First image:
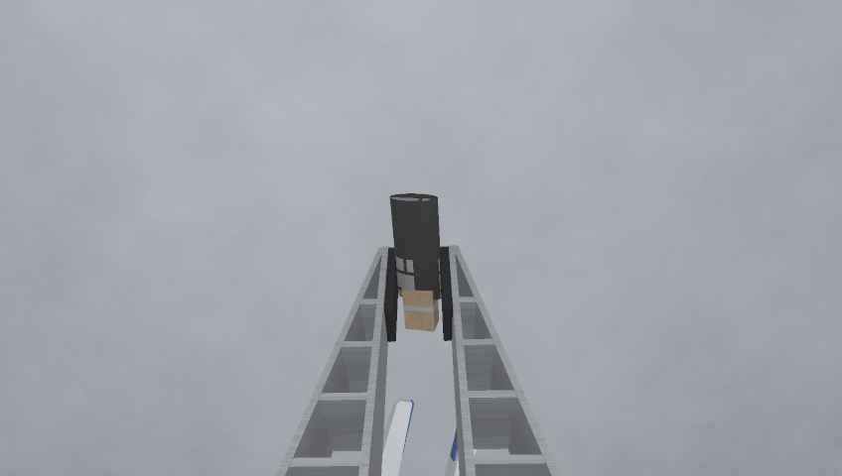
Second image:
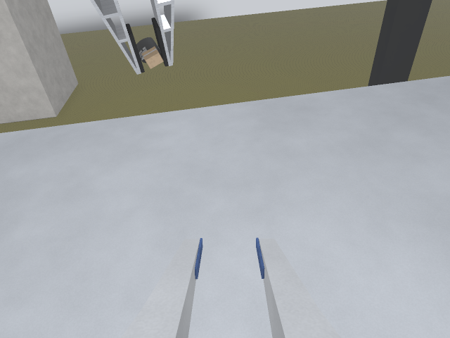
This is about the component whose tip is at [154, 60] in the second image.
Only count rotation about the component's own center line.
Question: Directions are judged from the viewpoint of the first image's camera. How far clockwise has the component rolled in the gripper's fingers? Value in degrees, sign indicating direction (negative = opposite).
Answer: 15
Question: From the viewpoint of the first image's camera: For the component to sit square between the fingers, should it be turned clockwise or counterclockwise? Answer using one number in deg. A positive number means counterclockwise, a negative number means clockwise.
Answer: 15
